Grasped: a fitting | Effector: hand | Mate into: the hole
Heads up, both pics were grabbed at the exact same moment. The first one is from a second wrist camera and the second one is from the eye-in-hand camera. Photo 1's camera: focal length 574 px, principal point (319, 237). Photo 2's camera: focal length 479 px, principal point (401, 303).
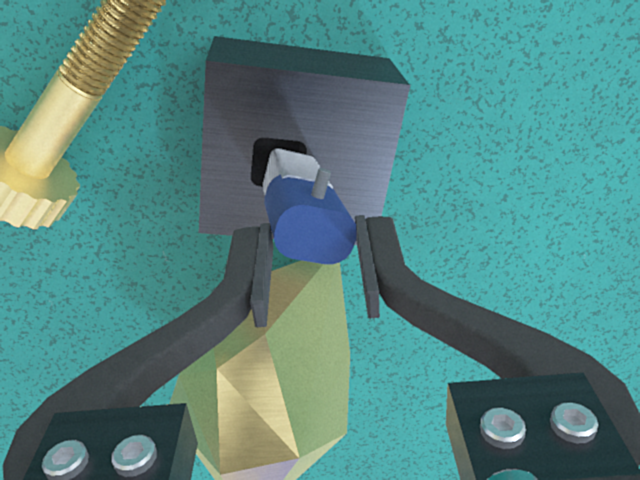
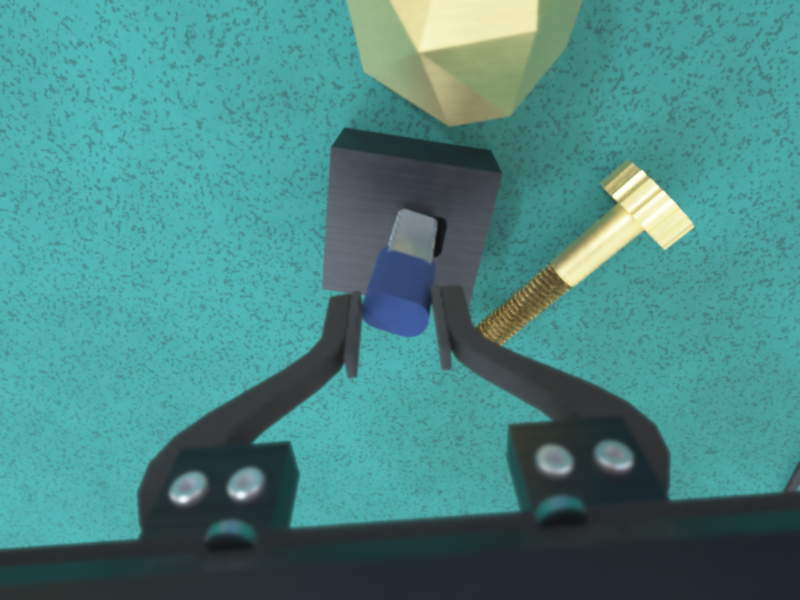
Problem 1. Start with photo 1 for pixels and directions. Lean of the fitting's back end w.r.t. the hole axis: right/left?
Right
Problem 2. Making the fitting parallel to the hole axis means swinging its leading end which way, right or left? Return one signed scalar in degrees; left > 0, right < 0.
-6
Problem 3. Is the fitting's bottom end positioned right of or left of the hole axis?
Right
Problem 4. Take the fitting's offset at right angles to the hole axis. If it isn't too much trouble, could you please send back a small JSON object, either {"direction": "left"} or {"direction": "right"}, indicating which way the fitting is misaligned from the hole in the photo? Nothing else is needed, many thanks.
{"direction": "right"}
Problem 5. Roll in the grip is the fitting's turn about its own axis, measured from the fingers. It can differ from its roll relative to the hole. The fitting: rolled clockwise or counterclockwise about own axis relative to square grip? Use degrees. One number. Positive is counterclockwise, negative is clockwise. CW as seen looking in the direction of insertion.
-20
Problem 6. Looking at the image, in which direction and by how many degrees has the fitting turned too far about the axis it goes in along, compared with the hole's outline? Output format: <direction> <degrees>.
clockwise 8
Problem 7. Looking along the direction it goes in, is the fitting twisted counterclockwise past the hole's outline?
No.
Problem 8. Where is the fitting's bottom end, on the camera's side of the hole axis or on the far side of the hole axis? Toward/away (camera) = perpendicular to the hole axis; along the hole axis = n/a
Far side
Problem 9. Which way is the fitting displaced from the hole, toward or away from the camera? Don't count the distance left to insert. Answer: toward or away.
away
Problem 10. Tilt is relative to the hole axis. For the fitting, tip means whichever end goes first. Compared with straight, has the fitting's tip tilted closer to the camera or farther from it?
Farther from the camera.
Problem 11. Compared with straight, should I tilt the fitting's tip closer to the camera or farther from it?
Closer to the camera.
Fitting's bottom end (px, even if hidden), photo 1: (289, 174)
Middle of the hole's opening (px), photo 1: (278, 164)
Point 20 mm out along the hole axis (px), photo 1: (280, 200)
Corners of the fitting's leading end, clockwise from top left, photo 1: (272, 148), (316, 158), (304, 199), (262, 190)
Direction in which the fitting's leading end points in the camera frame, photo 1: [-0.18, -0.39, 0.90]
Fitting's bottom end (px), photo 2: (413, 229)
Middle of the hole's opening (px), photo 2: (422, 235)
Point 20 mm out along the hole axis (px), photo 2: (422, 265)
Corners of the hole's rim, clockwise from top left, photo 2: (403, 211), (448, 218), (440, 258), (397, 252)
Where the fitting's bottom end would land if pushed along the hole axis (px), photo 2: (413, 228)
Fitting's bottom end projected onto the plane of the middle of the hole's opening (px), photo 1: (288, 172)
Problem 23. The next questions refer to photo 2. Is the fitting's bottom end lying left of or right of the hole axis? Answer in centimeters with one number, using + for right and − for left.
-0.26
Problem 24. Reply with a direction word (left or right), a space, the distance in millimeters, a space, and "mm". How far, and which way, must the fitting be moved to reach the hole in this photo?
right 2.6 mm
